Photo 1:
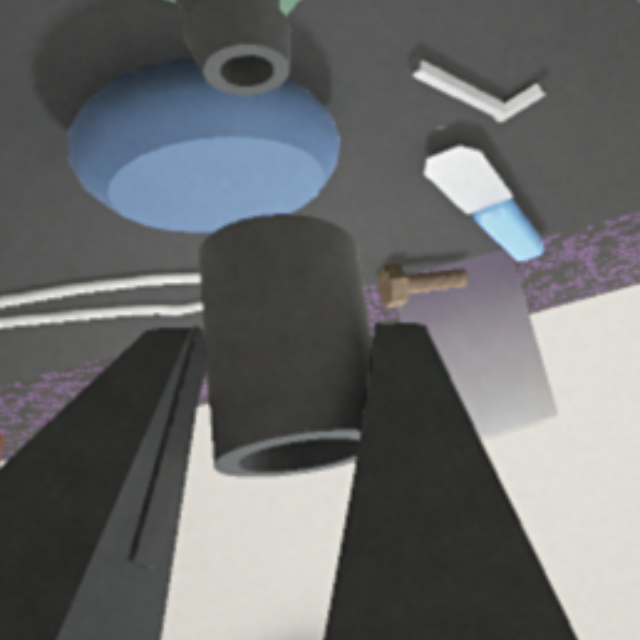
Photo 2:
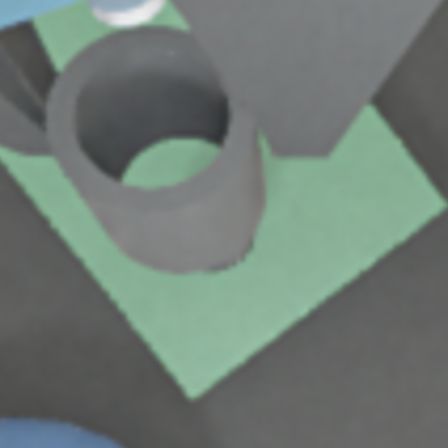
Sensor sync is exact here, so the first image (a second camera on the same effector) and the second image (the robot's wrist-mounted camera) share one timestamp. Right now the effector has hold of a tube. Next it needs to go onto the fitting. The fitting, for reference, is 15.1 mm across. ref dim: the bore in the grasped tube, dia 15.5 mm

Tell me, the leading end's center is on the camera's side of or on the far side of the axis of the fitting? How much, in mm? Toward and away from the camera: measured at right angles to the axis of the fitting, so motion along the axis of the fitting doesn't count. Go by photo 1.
0.7 mm to the camera's side
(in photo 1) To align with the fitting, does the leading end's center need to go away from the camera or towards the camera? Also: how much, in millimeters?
0.7 mm away
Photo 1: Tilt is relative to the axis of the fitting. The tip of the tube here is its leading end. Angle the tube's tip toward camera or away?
toward
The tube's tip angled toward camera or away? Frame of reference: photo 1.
away
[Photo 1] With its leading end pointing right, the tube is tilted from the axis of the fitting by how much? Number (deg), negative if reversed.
6
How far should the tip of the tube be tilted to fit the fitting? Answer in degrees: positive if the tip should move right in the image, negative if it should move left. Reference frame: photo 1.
-6°
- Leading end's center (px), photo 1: [281, 255]
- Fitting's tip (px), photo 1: [247, 71]
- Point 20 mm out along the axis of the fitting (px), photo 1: [279, 199]
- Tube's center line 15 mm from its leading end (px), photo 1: [292, 355]
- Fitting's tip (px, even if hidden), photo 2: [205, 219]
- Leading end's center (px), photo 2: [183, 195]
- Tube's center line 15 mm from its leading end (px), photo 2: [168, 158]
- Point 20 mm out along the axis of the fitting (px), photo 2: [198, 209]
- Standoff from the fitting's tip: 28.4 mm
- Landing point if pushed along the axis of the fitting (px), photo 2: [196, 211]
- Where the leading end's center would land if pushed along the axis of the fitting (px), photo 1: [234, 69]
